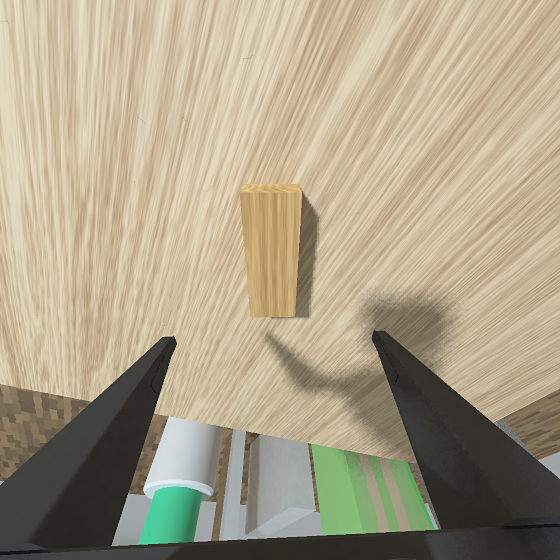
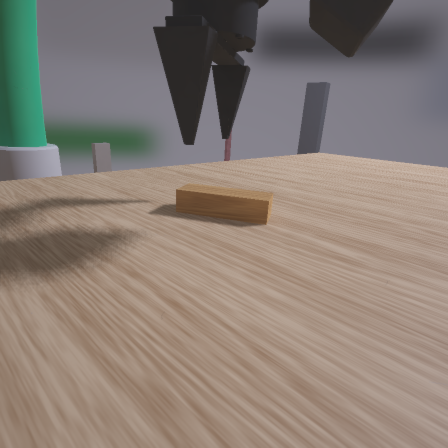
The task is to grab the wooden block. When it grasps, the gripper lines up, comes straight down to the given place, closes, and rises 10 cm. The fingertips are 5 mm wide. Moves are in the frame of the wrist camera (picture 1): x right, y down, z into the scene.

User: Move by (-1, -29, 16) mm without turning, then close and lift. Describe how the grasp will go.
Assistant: The fingers miss it, and close on air.
